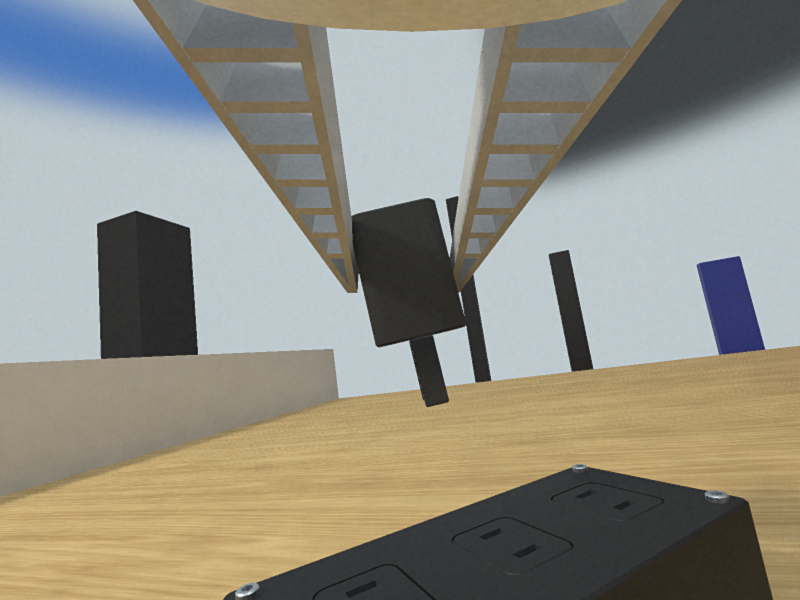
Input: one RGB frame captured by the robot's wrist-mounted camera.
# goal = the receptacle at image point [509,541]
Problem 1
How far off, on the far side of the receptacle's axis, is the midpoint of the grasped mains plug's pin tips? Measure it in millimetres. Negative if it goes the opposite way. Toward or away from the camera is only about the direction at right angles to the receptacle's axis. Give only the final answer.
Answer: 5.3
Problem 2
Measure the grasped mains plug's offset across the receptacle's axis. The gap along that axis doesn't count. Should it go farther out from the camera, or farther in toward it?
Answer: Farther in toward the camera, 5.3 mm.
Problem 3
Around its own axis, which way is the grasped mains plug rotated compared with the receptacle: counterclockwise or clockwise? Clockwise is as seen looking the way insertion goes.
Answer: clockwise
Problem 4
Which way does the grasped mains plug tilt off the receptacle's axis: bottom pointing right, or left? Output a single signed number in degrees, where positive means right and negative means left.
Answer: 5
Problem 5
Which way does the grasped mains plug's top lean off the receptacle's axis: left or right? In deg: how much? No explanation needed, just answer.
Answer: left, 5°
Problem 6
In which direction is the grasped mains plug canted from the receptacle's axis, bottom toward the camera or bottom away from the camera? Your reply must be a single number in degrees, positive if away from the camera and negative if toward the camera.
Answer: 3
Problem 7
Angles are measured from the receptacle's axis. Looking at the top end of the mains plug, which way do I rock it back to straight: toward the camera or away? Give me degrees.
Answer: Away from the camera, 3°
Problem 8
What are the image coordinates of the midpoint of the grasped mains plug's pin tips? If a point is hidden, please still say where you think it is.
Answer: [435, 401]
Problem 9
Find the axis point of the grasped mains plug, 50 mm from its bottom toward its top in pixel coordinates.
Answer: [394, 232]
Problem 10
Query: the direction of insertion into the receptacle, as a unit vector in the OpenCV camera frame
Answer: [0.14, 0.98, -0.15]
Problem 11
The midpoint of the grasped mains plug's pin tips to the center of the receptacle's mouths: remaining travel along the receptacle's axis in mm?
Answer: 35.7 mm
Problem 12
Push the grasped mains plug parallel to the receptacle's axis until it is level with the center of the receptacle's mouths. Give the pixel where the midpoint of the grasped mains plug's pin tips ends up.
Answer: [455, 537]
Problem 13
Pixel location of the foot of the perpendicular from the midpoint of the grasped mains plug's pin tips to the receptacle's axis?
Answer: [485, 397]
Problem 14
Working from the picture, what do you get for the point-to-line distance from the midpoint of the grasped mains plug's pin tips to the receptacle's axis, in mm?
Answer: 14.4 mm
